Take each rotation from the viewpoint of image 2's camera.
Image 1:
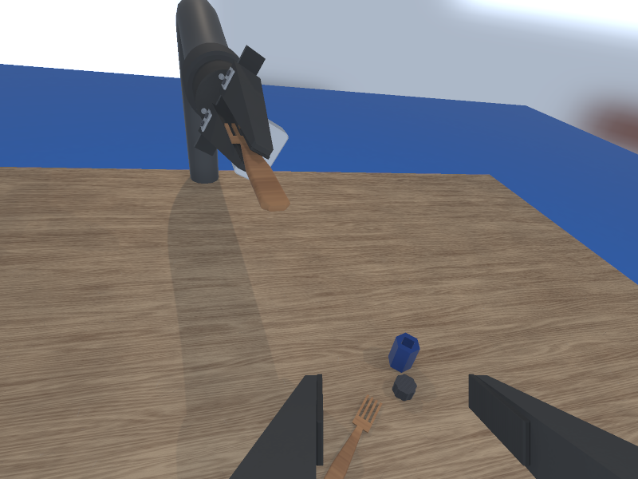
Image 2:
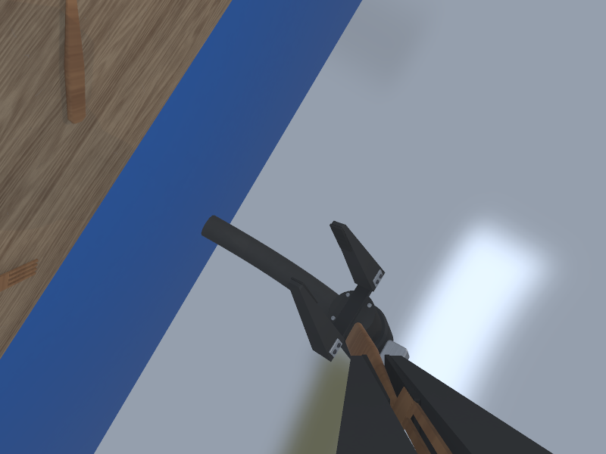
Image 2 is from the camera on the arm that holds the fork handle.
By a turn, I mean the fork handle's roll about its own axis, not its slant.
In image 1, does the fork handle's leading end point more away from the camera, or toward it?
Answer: Toward
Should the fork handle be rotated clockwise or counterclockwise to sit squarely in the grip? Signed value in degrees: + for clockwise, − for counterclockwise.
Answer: -29
